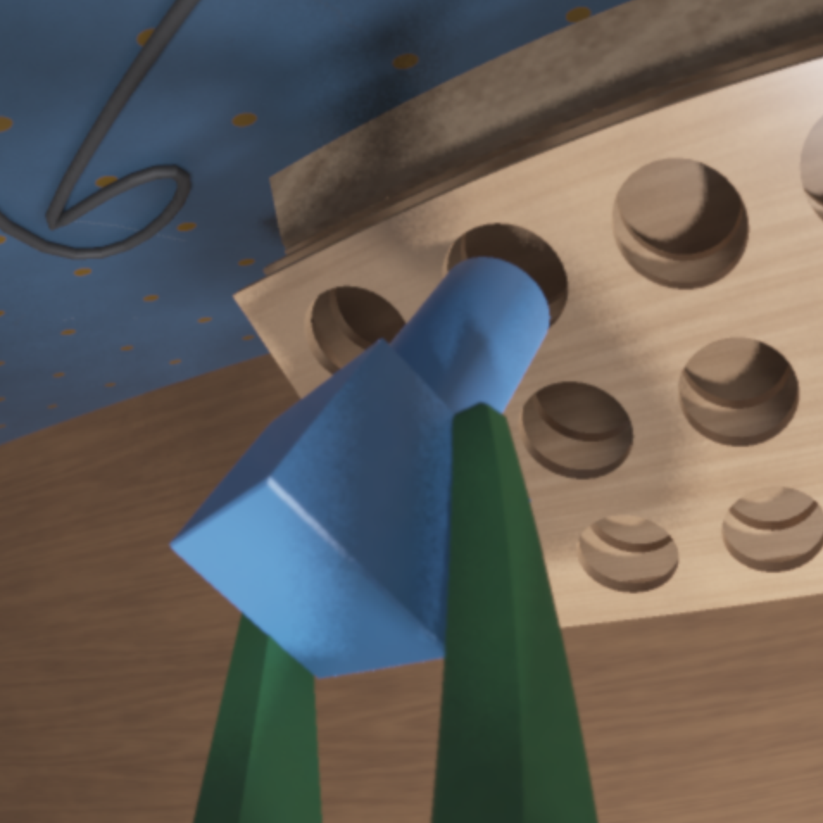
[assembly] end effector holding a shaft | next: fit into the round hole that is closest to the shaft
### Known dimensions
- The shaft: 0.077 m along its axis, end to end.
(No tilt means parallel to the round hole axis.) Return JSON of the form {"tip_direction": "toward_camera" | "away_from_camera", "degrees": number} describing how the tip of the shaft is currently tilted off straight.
{"tip_direction": "toward_camera", "degrees": 8}
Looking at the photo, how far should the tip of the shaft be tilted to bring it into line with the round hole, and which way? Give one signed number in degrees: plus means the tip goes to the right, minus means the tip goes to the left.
-4°
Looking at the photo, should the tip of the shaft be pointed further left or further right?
It should be pointed further left.
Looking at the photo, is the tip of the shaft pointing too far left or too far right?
It's pointing too far right.
